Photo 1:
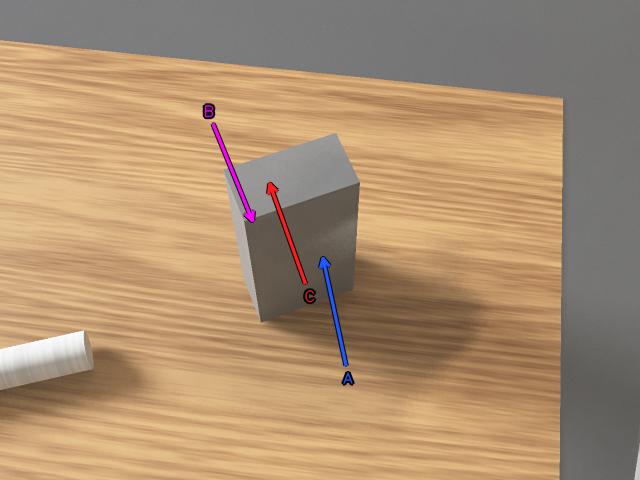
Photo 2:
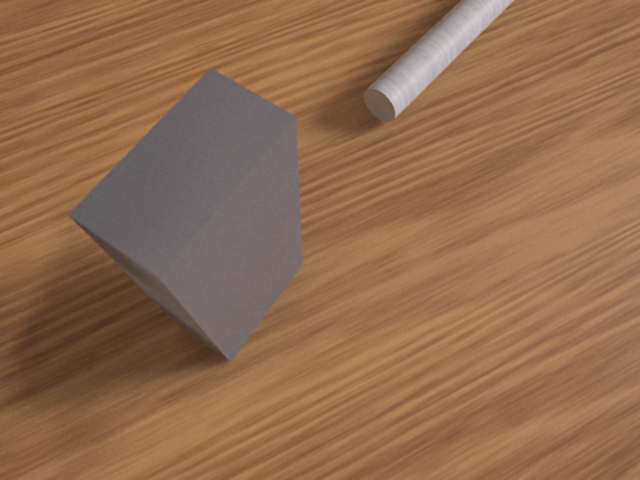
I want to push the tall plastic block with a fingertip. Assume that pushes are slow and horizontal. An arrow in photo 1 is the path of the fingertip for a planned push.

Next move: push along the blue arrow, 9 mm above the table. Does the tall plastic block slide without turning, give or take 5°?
No
